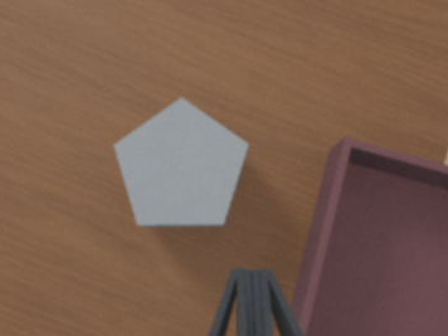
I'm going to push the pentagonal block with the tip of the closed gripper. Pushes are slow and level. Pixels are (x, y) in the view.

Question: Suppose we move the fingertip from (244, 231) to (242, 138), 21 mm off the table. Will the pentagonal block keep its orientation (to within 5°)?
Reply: No.
